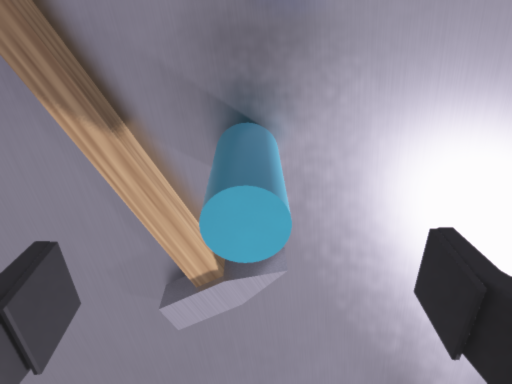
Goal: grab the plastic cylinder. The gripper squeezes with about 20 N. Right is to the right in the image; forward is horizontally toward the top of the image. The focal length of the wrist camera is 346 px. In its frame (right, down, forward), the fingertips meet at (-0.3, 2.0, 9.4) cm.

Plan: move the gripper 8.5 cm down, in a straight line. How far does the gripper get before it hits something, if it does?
All the way
